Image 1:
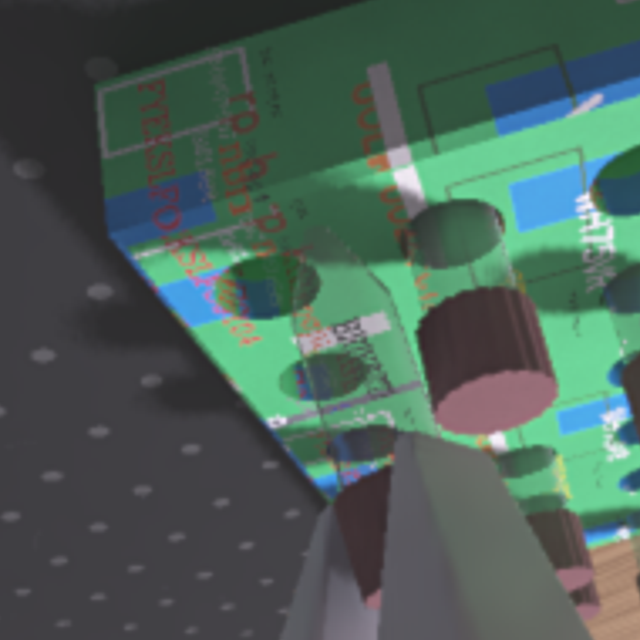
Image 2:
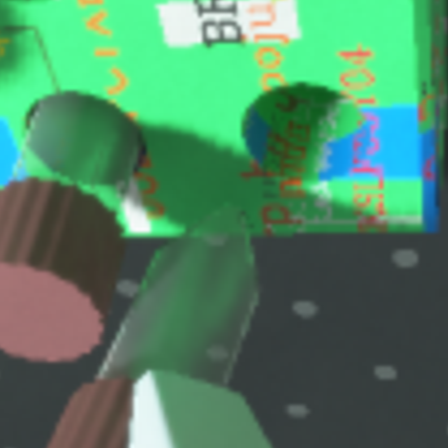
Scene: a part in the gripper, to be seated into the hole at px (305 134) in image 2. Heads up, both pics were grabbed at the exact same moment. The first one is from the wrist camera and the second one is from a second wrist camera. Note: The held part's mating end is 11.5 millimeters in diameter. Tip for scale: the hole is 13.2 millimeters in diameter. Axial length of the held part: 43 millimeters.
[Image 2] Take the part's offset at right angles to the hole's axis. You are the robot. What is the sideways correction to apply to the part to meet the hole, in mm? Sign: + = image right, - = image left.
+6.0 mm
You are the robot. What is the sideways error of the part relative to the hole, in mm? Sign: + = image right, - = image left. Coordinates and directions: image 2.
-6.0 mm
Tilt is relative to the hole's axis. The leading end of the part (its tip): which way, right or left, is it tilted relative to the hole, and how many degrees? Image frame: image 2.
Right, 7.0°
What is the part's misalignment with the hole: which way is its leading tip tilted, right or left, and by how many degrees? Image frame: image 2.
Right, 7.0 degrees
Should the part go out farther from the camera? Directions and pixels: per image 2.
No
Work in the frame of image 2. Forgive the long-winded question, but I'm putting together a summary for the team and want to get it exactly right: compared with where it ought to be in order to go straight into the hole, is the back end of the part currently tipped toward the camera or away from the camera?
Toward
